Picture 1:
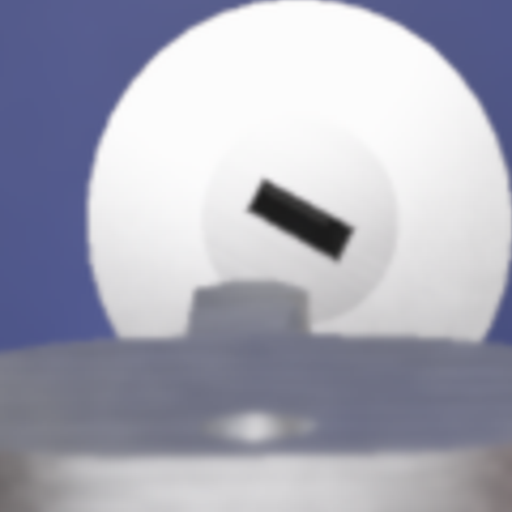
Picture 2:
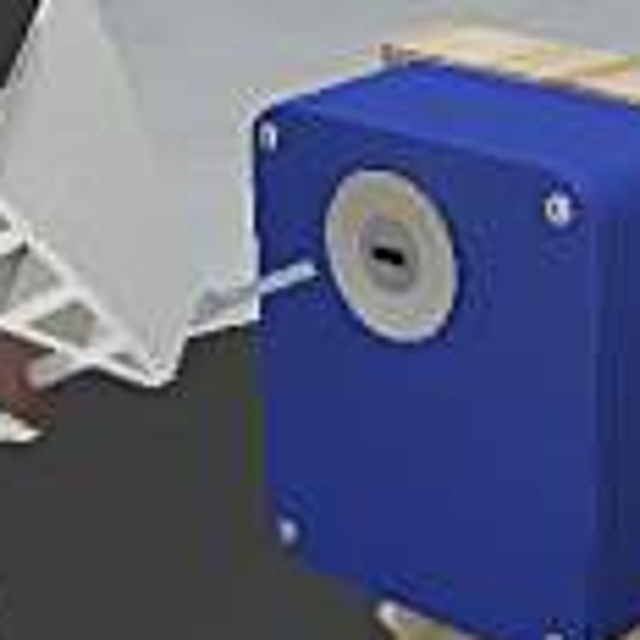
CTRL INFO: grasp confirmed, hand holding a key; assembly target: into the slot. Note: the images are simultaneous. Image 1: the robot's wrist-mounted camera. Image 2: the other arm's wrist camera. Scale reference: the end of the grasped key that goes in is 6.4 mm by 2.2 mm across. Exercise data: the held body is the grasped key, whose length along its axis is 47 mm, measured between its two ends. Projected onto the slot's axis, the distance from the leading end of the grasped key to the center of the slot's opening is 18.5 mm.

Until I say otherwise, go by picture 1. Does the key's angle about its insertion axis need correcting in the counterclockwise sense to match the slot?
No.

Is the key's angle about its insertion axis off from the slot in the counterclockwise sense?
Yes.

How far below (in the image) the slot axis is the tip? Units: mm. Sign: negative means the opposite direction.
2

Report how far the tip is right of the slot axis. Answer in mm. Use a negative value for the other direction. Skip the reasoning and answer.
-3
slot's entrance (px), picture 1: (300, 219)
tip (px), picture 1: (254, 300)
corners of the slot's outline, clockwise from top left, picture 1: (262, 174), (356, 227), (338, 264), (243, 210)
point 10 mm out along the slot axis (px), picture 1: (304, 237)
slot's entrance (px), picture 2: (389, 255)
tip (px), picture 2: (308, 269)
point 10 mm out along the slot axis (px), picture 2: (343, 273)
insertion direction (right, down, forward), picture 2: [0.82, -0.29, 0.49]
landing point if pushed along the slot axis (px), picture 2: (395, 236)
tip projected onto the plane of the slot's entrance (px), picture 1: (253, 258)
